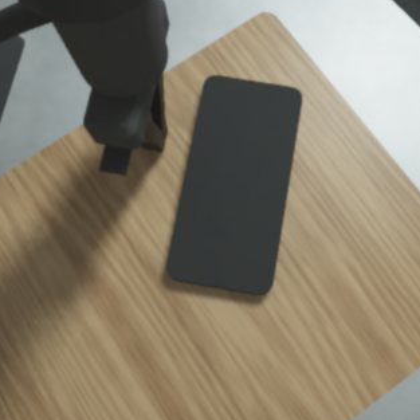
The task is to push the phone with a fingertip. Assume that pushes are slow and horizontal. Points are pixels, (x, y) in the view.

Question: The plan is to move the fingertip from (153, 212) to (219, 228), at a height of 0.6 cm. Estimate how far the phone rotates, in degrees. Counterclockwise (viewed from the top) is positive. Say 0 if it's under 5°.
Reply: 22
